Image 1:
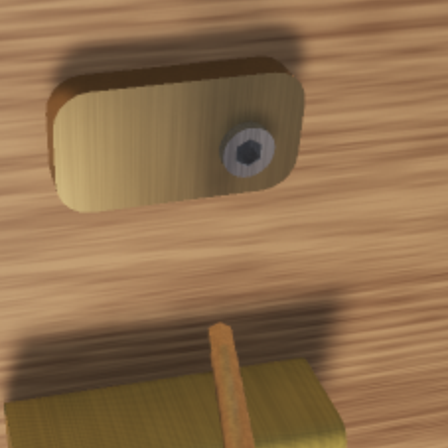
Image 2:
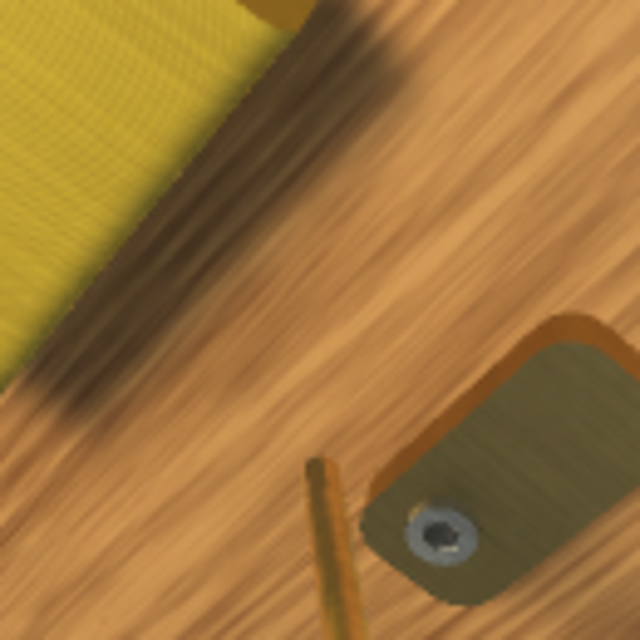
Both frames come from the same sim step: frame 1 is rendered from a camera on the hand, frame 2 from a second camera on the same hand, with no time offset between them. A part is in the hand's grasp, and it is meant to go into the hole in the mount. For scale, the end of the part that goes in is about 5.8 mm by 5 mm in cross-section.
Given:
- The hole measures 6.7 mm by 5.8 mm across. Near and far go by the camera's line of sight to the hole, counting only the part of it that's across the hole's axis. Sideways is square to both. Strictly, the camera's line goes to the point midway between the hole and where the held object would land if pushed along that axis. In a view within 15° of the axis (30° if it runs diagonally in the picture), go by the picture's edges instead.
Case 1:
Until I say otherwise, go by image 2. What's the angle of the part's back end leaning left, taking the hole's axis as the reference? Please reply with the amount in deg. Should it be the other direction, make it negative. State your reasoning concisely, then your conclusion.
Leading end at (319, 470)
30 mm back along its center line: (339, 590)
If it were straight, that would be at (277, 605)
The difference has a component of 56.9 px right
At about 7.75 px/mm, that's 56.9 / 7.75 = 7.3 mm
Its back end leans asin(7.3 / 30) = 14° that way, so its leading end points left
So: -14

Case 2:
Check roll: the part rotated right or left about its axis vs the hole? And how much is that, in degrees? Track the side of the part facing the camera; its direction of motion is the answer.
left, 2°

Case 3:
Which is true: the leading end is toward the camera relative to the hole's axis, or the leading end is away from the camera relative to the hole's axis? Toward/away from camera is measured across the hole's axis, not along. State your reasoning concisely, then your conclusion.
Image 2: leading end at (319, 470), hole at (441, 537)
Image 1: leading end at (219, 332), hole at (249, 153)
Let g be the gap along the axis, d the offset away from image 2's camera, and s the offset to the right in image 2
s ≈ -21.1 mm
In image 2 it looks -6.4 mm out along the axis: 0.63 g + 0.77 d + 0.05 s = -6.4
In image 1 it looks -28.6 mm across the axis (right is positive): 0.99 d + 0.12 s = -28.6
Solving: g = 23.7 mm, d = -26.3 mm
So: toward

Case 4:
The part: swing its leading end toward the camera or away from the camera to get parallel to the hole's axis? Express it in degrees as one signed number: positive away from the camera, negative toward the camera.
-8
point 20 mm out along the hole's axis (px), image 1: (281, 197)
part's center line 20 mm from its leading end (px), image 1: (227, 381)
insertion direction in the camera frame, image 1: [-0.22, -0.62, 0.75]
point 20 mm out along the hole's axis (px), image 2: (426, 614)
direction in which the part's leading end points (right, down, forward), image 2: [0.02, -0.52, 0.86]
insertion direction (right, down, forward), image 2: [0.28, -0.59, 0.76]
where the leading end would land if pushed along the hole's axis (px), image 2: (346, 382)
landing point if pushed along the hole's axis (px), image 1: (189, 272)
